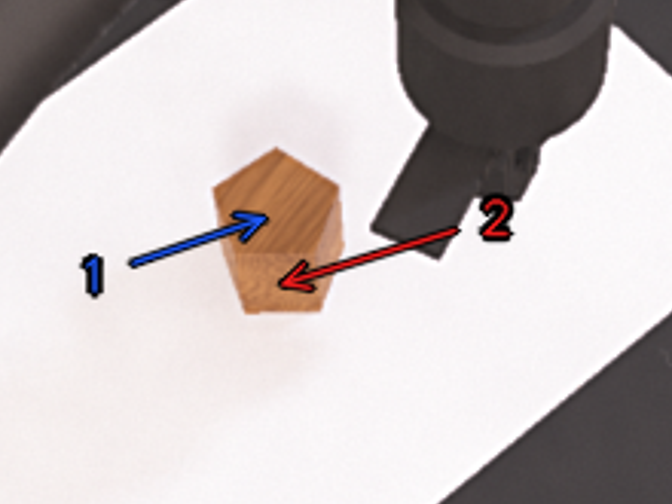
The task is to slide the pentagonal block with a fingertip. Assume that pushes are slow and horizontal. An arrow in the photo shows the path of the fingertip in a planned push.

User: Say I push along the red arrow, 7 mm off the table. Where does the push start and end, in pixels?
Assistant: From (455, 230) to (284, 283)

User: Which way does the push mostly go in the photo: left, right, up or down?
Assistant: left

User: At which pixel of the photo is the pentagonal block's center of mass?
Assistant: (279, 236)

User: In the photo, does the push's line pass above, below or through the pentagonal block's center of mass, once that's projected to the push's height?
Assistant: Below it

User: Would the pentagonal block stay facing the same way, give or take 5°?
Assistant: No
